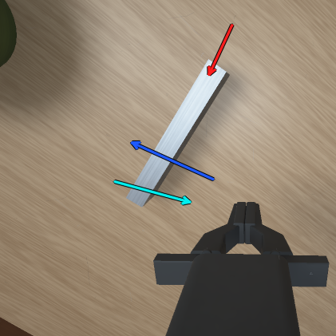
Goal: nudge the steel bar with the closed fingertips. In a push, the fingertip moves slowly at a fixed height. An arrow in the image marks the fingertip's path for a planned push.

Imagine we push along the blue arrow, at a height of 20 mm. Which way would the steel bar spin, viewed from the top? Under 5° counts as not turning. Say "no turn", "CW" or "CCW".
CW
